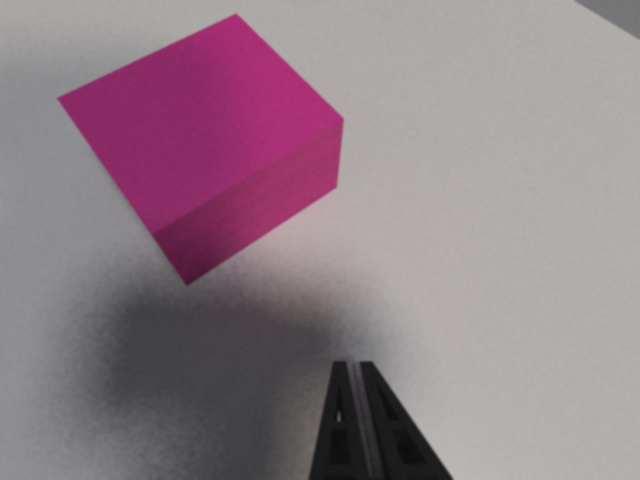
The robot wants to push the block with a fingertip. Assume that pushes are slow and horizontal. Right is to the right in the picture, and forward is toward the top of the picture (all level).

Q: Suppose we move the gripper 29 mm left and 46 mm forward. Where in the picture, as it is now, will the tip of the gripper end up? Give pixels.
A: (241, 197)

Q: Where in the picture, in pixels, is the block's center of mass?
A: (211, 147)

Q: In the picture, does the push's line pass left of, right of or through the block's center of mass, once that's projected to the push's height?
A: Through it

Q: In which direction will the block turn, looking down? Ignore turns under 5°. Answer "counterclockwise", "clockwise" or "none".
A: none

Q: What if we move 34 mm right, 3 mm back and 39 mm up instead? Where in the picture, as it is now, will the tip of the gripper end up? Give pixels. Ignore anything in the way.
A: (604, 341)

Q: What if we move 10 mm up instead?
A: (356, 361)
